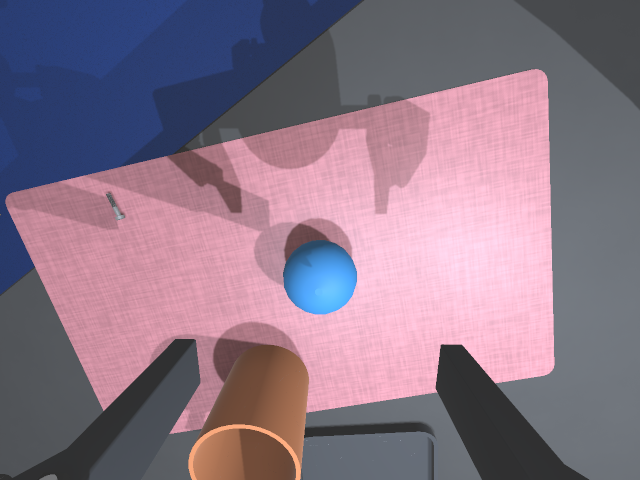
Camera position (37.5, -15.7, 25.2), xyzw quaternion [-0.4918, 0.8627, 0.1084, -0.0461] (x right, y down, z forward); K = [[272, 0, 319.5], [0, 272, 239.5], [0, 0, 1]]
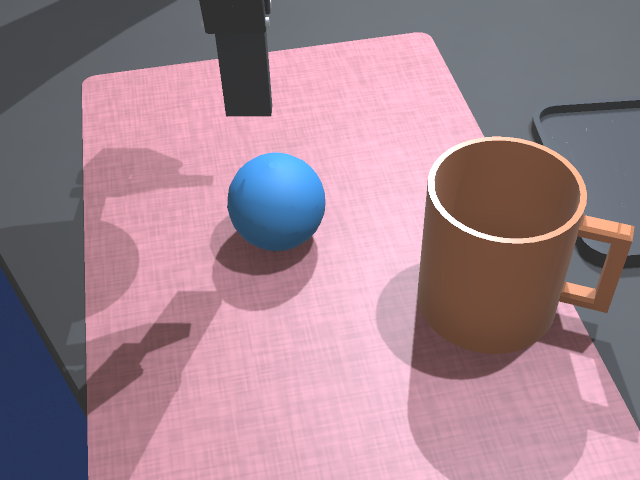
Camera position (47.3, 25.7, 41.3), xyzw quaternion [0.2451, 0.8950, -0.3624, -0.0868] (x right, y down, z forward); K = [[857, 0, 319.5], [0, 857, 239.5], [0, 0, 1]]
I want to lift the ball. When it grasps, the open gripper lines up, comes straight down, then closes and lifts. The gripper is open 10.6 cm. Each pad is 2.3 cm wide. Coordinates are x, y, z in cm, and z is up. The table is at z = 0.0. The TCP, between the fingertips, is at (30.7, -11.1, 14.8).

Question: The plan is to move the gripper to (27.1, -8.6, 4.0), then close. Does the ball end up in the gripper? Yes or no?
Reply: No

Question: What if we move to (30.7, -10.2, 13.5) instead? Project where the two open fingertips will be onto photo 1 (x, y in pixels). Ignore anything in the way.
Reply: (196, 351) and (410, 356)

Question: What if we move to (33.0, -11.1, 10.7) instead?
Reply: (206, 283) and (391, 286)

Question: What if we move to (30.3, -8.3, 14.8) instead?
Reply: (154, 393) and (384, 399)

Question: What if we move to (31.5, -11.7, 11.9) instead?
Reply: (222, 310) and (419, 313)
